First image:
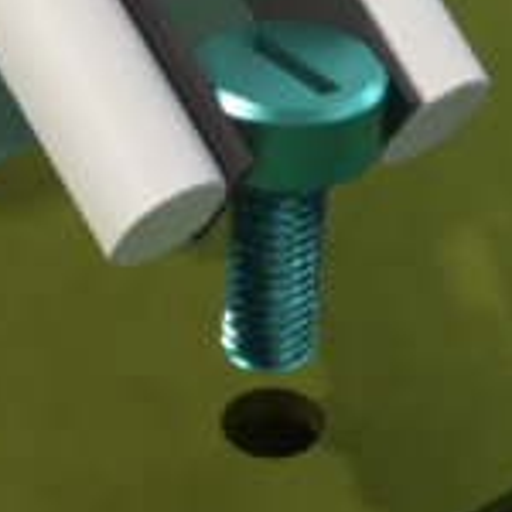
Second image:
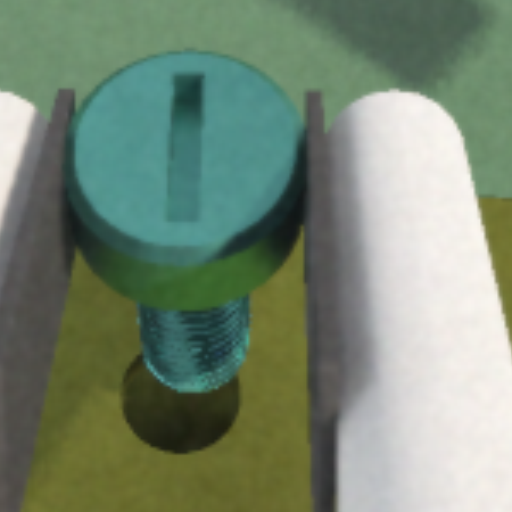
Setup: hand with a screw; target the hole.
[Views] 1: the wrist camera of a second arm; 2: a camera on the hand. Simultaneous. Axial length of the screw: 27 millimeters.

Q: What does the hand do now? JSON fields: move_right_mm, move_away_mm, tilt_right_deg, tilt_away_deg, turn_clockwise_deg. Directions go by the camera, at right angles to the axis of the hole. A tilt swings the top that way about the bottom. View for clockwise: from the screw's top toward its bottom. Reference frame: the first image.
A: {"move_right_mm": 0.7, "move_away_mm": 0.1, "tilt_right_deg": -2, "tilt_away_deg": -5, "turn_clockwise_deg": 0}
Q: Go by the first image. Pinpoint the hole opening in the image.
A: [272, 422]
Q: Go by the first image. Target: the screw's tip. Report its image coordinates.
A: [266, 348]
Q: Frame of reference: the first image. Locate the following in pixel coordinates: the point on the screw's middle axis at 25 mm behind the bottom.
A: [287, 84]
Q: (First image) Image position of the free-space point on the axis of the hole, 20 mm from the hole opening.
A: [278, 243]
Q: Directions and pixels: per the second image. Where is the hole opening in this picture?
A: [180, 394]
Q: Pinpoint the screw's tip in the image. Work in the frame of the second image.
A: [195, 342]
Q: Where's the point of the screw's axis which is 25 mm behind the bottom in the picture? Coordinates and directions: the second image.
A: [186, 160]
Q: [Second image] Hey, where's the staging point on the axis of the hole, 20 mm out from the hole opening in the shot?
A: [197, 256]
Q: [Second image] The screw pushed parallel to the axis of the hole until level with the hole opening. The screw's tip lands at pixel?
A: [188, 399]
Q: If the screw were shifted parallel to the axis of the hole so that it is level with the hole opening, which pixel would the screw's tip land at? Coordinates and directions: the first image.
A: [264, 422]
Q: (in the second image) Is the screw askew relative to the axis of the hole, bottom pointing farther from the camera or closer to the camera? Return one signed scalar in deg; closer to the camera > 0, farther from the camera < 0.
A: -3
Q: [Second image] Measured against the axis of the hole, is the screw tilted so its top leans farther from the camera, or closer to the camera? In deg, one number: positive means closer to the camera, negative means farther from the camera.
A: 3
